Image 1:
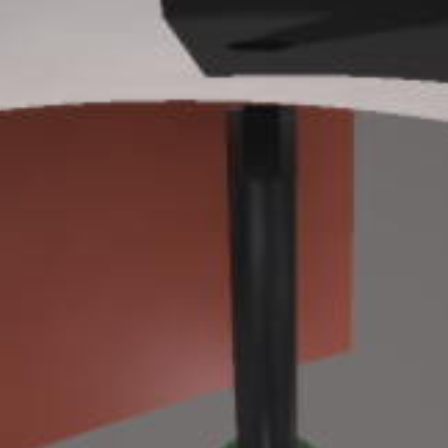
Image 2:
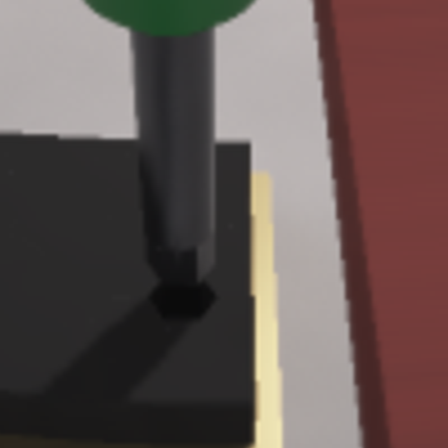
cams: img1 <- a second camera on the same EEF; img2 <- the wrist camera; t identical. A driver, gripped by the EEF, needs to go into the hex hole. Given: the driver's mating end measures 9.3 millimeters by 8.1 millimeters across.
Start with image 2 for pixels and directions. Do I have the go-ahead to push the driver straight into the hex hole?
Yes. It's lined up and straight, so slide it straight in.
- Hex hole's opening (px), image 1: [259, 46]
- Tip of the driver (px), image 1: [260, 106]
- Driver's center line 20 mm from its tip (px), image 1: [263, 251]
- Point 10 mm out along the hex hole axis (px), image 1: [260, 117]
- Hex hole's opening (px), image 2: [182, 296]
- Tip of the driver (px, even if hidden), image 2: [181, 265]
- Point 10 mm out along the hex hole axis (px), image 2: [181, 258]
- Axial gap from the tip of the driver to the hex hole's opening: 8.5 mm
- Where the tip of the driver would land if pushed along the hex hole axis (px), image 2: [182, 297]
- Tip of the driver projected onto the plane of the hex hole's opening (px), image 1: [260, 46]
